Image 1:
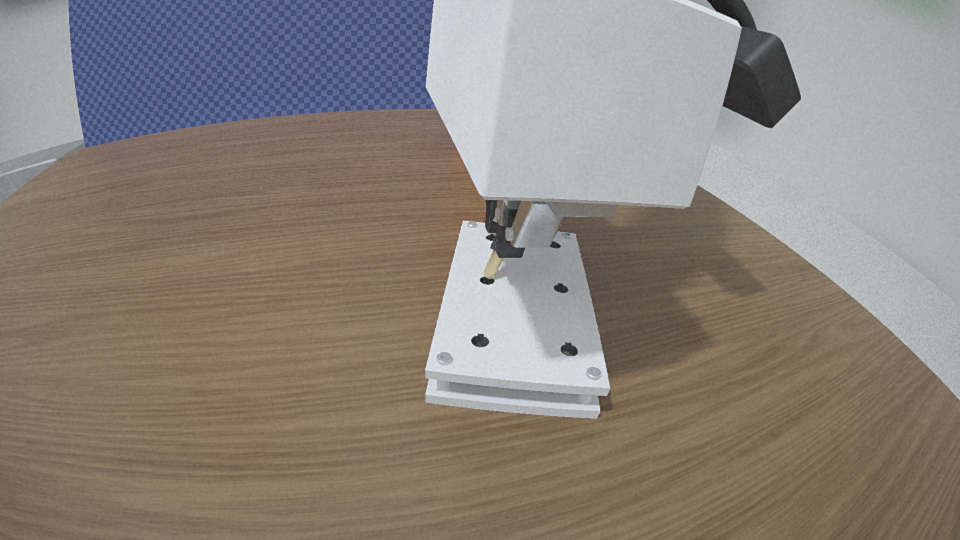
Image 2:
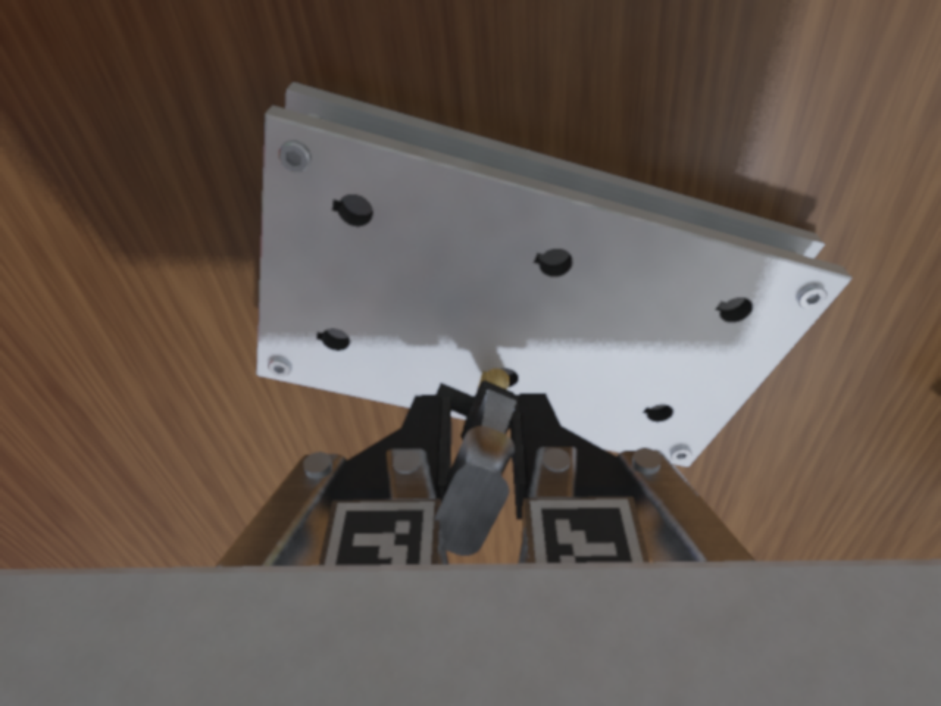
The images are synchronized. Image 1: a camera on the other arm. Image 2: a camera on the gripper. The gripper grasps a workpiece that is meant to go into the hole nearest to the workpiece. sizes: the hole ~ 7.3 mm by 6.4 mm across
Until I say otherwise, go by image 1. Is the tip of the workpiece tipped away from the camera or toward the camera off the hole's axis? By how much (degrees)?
Toward, 11°

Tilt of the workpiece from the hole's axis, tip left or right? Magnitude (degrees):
Left, 18°

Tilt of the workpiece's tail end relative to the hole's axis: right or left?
Right

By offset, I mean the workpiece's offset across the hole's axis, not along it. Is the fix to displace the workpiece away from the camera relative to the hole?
No
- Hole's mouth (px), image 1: (487, 280)
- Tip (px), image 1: (488, 275)
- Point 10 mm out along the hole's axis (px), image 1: (489, 260)
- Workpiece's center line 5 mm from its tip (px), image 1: (492, 266)
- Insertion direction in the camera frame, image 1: [-0.08, 0.84, 0.54]
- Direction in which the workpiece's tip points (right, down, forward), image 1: [-0.39, 0.85, 0.36]
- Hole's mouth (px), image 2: (504, 378)
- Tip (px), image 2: (496, 379)
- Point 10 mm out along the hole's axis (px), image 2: (505, 410)
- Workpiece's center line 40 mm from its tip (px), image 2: (475, 477)
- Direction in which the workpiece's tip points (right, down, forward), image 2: [0.13, -0.36, 0.92]
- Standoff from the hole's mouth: 1.1 mm
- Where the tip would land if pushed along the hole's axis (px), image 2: (496, 375)
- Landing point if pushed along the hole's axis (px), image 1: (487, 277)

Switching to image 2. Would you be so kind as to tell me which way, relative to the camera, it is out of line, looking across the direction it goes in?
Toward the camera
